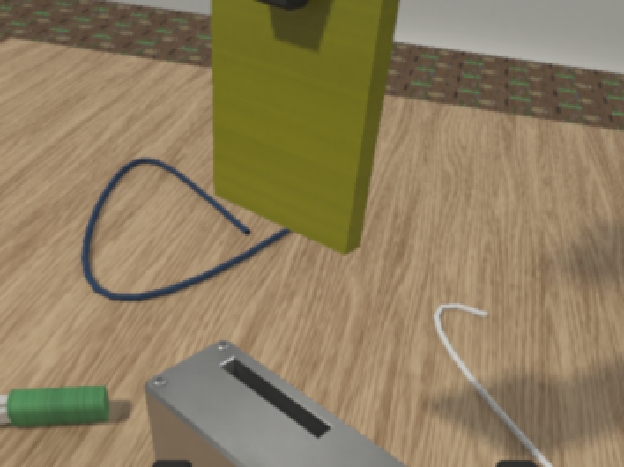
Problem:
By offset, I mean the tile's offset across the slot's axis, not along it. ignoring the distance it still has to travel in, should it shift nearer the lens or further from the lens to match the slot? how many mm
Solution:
nearer the lens, 2.0 mm
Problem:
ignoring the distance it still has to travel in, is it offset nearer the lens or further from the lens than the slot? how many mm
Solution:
further from the lens, 2.0 mm
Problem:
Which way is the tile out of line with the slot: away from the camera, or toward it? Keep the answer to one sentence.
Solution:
It is out of line away from the camera.
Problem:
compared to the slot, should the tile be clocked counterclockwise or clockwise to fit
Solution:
clockwise
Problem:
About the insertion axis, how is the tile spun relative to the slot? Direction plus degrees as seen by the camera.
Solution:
CCW 3°
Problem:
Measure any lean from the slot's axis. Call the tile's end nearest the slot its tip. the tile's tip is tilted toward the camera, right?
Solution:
yes
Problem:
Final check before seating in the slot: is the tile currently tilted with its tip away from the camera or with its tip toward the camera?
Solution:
It is tilted with its tip 3° toward the camera.
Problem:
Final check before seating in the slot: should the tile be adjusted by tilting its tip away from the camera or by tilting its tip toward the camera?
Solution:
It should be adjusted by tilting its tip 3° away from the camera.
